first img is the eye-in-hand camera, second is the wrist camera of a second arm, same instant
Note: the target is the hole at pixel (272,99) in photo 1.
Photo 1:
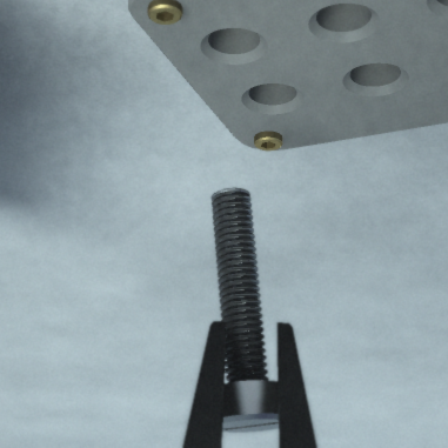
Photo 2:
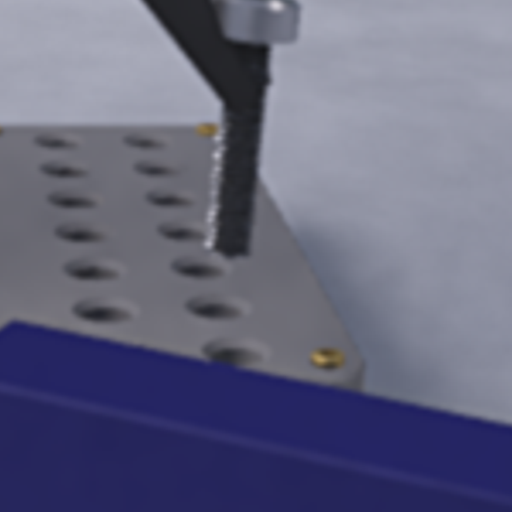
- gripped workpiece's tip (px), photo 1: (230, 194)
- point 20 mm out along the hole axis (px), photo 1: (273, 219)
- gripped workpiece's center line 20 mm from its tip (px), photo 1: (242, 330)
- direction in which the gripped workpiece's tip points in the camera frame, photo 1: [-0.05, -0.90, 0.44]
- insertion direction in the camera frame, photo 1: [0.05, -0.87, 0.49]
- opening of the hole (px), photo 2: (236, 351)
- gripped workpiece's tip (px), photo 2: (227, 253)
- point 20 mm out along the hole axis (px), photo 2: (240, 211)
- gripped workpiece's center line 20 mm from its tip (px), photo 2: (244, 99)
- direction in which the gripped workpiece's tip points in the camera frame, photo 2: [-0.15, 0.91, 0.37]
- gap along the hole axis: 16.3 mm
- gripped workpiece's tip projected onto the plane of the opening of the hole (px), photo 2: (224, 368)
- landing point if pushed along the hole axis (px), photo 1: (232, 98)
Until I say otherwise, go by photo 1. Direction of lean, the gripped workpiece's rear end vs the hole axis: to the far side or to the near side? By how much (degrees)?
4° to the far side
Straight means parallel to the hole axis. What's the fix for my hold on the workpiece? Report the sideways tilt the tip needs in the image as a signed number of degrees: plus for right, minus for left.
5°
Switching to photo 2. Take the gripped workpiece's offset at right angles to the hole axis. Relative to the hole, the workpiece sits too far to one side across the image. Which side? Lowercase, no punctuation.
left
